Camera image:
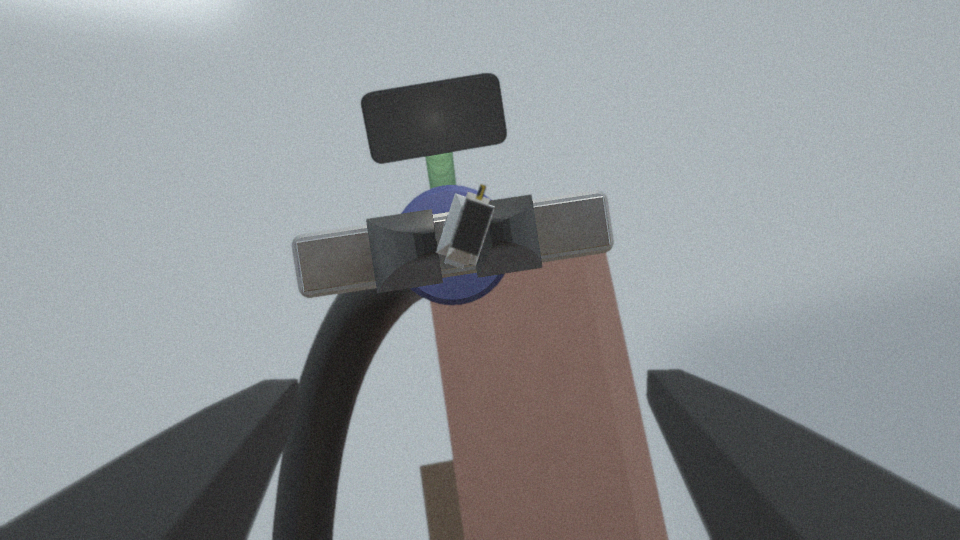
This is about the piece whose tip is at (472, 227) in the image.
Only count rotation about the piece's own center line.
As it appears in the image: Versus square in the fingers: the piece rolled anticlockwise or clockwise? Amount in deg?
Clockwise, 26.7°
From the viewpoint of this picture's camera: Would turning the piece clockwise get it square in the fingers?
No
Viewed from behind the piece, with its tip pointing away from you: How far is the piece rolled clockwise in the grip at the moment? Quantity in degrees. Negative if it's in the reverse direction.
-26.7
